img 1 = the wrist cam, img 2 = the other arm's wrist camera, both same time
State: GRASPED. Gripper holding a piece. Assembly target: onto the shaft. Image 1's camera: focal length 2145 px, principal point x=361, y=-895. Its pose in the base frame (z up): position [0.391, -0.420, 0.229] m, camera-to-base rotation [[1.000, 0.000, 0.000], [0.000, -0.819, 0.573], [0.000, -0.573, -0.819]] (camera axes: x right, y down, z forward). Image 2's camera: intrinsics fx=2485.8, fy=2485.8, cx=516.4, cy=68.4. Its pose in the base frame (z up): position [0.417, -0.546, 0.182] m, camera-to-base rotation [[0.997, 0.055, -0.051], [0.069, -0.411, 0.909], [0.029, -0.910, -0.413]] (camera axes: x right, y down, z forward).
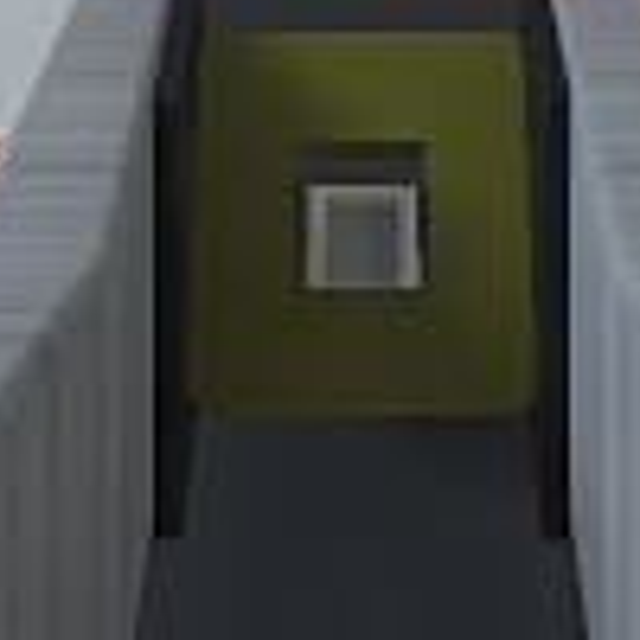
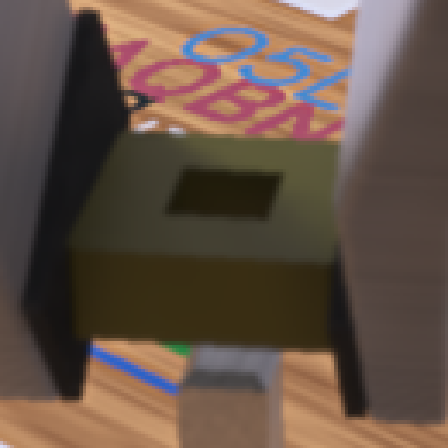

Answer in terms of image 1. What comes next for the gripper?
It's lined up and straight, so slide it straight on.

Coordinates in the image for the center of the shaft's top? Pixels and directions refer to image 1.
x=363, y=242

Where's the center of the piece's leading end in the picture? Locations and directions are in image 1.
x=361, y=230

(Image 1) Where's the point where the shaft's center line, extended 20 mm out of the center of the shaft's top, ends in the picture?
x=363, y=184

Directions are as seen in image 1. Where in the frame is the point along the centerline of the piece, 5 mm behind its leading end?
x=361, y=216

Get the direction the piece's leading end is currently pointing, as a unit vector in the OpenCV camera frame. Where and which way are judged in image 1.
[0.00, 0.58, 0.82]

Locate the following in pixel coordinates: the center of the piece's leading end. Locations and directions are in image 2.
x=226, y=282

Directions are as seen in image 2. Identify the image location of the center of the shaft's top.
x=230, y=354

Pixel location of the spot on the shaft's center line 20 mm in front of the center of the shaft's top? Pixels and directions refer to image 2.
x=224, y=85

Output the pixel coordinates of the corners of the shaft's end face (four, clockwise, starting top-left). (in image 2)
x=204, y=336, x=266, y=339, x=256, y=372, x=192, y=368

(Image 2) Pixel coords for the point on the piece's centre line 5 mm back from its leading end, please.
x=225, y=216

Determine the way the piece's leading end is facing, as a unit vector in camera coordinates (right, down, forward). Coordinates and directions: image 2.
[-0.03, 0.91, 0.41]

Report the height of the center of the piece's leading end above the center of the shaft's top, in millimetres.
6 mm

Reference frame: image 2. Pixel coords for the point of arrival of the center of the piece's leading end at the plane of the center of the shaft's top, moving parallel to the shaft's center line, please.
x=228, y=355

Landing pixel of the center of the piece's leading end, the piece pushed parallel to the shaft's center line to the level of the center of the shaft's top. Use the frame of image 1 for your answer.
x=361, y=244

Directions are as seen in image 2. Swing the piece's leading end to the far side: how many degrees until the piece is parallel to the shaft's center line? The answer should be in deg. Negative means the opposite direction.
0
